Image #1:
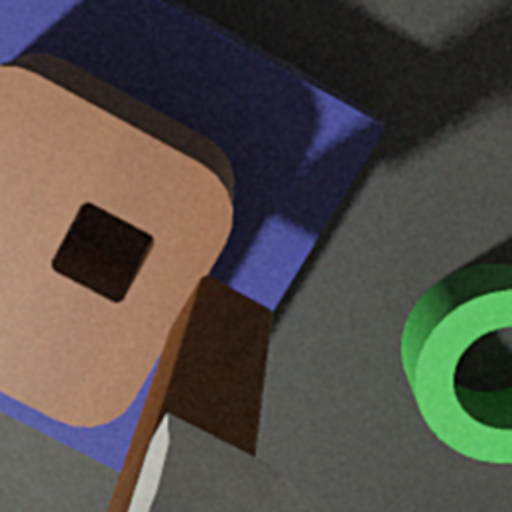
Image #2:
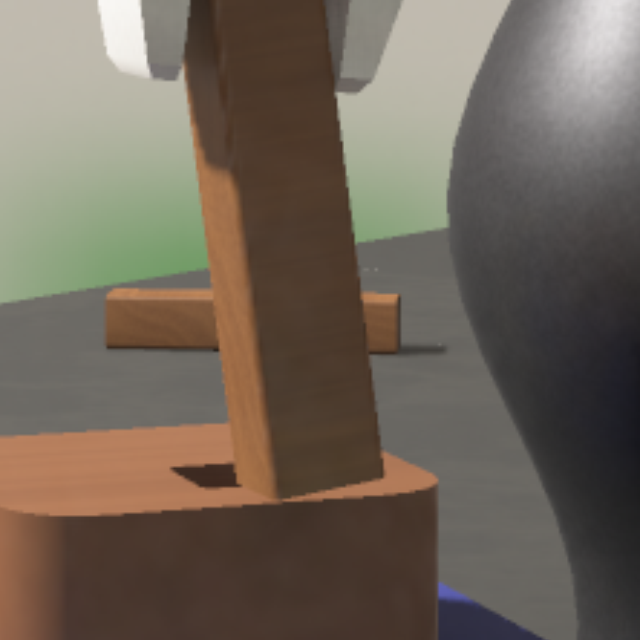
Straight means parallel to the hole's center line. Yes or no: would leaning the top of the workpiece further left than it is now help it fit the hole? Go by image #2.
no

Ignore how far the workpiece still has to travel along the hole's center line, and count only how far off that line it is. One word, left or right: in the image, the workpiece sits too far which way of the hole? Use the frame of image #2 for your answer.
right

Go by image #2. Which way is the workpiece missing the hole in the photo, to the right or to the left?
It's missing it to the right.

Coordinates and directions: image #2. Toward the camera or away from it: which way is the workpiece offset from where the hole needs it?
Toward
